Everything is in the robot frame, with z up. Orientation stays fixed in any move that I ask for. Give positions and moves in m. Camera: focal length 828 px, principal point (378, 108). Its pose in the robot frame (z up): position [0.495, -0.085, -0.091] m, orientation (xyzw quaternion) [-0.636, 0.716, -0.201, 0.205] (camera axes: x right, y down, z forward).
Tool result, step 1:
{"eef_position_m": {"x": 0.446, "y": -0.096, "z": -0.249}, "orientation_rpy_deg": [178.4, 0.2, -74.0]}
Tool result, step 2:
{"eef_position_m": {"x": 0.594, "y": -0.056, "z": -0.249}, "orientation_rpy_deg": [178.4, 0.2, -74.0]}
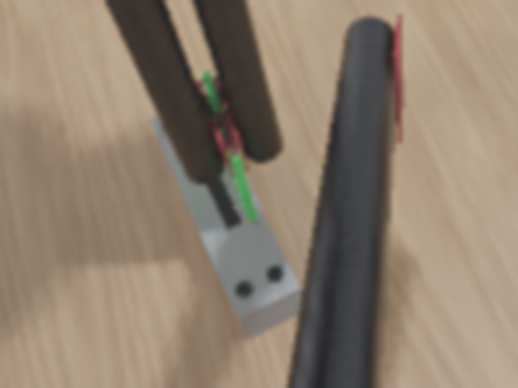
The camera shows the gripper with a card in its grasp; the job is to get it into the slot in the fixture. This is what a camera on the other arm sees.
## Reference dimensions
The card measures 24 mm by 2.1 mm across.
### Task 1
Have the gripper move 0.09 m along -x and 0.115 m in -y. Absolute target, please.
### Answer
{"x": 0.504, "y": -0.171, "z": -0.249}
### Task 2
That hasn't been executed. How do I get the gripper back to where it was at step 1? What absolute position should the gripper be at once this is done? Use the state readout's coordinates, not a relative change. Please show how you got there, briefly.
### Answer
Now at {"x": 0.594, "y": -0.056, "z": -0.249}
Move by {"x": -0.148, "y": -0.040, "z": 0.000}
x: 0.594 - 0.148 = 0.446
y: -0.056 - 0.040 = -0.096
z: -0.249 + 0.000 = -0.249
Answer: {"x": 0.446, "y": -0.096, "z": -0.249}
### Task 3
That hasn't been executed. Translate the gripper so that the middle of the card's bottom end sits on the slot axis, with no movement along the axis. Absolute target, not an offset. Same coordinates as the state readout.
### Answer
{"x": 0.595, "y": -0.050, "z": -0.249}
